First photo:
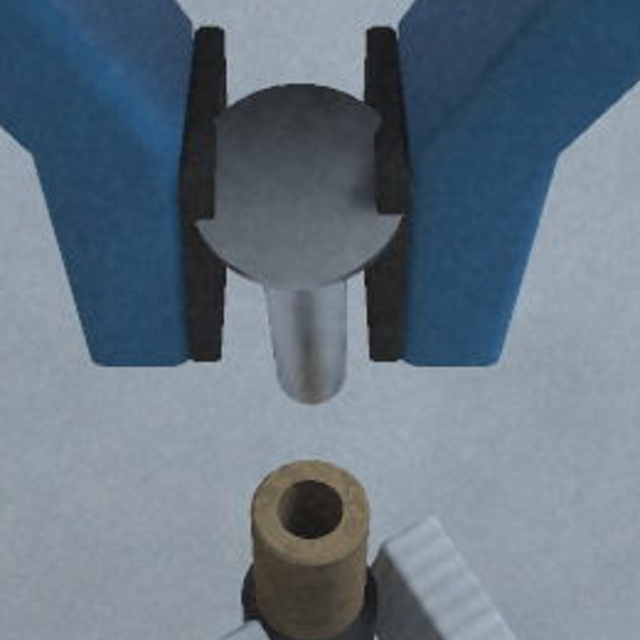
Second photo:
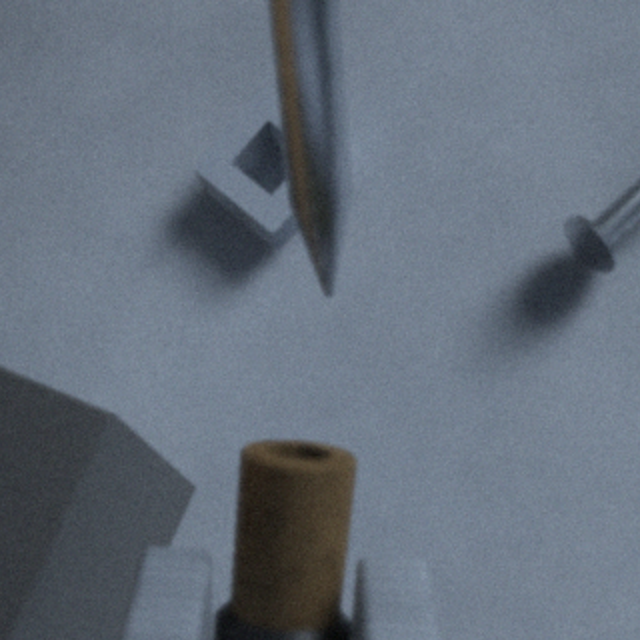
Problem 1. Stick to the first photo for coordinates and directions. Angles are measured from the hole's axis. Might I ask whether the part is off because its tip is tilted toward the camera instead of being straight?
No

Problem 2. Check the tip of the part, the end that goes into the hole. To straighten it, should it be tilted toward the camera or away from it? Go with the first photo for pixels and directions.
Toward the camera

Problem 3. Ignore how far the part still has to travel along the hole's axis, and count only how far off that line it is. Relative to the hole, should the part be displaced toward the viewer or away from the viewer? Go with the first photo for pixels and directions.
Toward the viewer

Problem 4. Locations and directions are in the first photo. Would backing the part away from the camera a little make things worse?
Yes

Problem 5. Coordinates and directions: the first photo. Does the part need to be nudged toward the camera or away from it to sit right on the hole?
Toward it
